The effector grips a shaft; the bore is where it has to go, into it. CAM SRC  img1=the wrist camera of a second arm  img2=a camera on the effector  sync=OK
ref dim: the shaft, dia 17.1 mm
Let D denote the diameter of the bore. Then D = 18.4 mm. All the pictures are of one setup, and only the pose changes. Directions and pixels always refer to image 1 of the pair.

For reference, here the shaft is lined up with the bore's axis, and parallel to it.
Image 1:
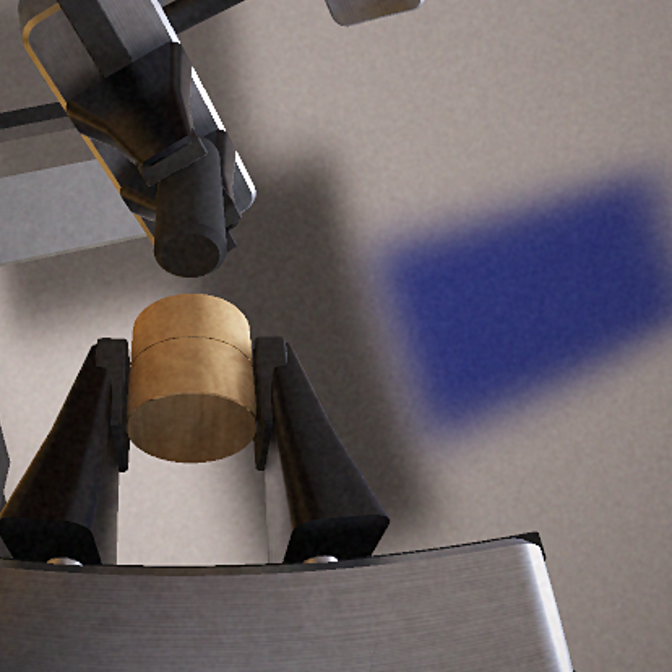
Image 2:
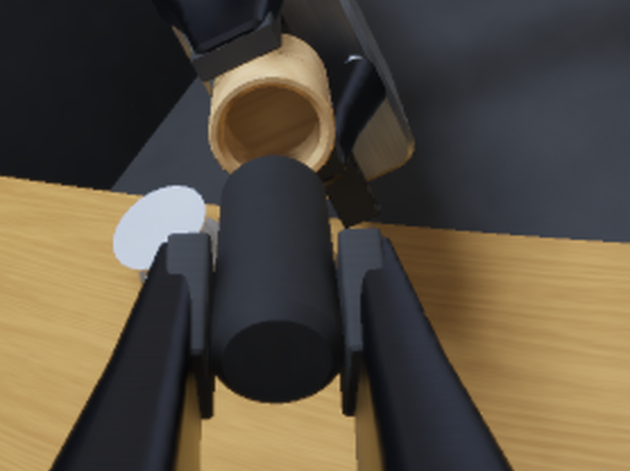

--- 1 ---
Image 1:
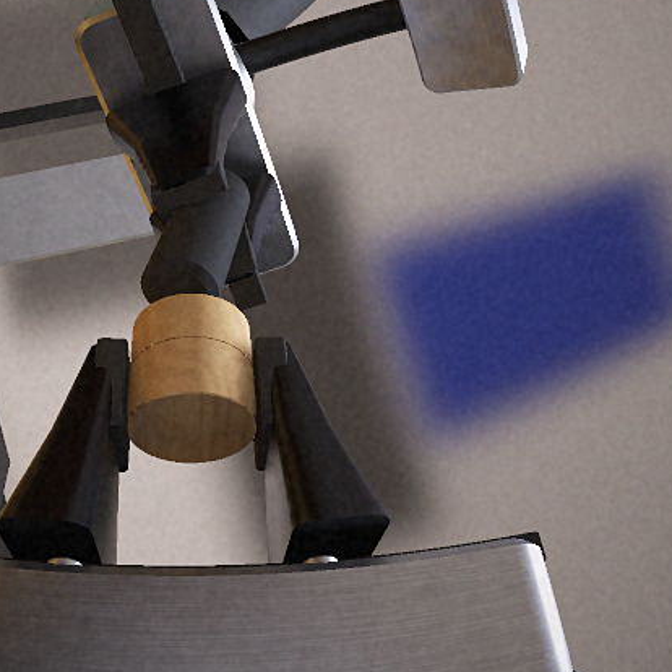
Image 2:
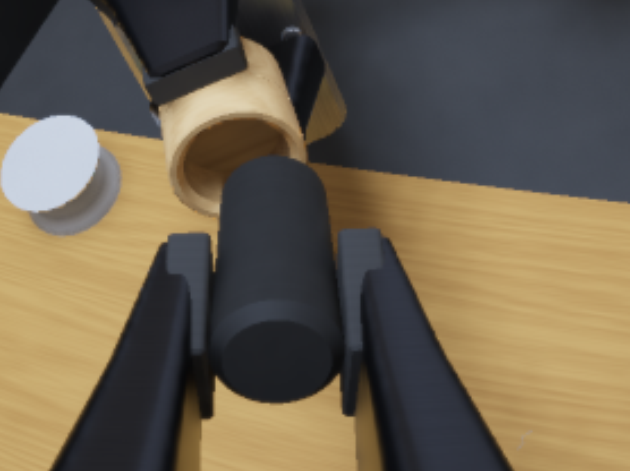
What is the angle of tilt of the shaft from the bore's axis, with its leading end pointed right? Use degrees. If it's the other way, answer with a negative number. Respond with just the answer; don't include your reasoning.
-14
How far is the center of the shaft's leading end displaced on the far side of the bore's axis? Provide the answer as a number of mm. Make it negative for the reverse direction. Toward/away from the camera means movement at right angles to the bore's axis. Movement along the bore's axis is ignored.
-3.9
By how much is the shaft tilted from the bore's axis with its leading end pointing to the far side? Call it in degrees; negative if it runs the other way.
-5
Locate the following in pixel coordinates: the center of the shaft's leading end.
[177, 295]
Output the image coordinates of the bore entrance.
[191, 333]
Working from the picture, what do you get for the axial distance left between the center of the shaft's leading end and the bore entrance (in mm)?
7.0 mm
